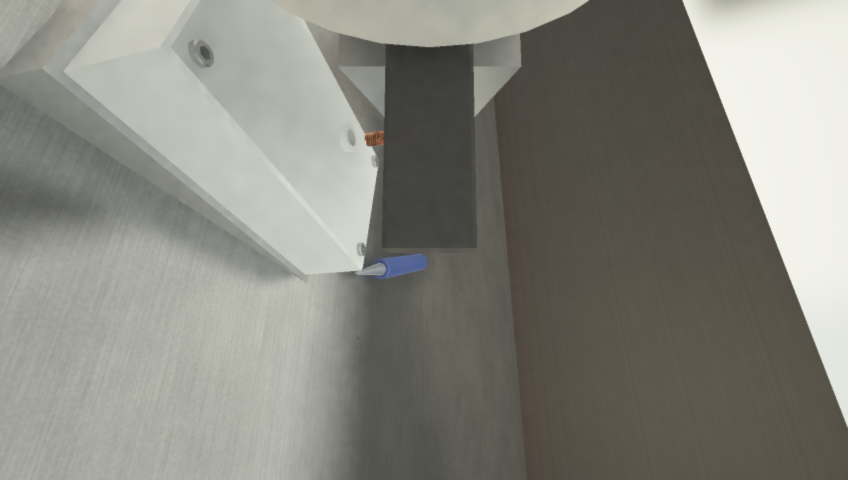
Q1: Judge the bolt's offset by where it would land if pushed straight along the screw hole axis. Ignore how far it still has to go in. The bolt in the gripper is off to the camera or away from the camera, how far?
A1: Away from the camera, 8 mm.

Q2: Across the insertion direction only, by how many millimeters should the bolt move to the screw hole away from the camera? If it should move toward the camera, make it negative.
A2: -8 mm

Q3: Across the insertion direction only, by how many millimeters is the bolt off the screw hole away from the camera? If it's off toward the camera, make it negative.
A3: +8 mm

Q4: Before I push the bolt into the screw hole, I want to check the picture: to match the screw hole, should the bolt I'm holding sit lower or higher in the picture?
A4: higher
